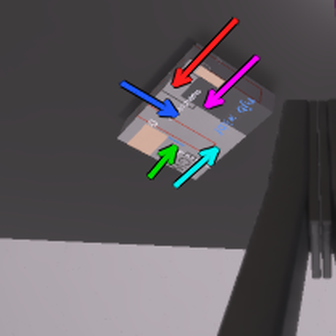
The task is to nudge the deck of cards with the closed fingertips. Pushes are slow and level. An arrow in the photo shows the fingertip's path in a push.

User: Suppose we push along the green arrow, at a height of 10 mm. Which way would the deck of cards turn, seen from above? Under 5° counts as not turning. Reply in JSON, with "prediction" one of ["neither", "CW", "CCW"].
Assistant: {"prediction": "neither"}
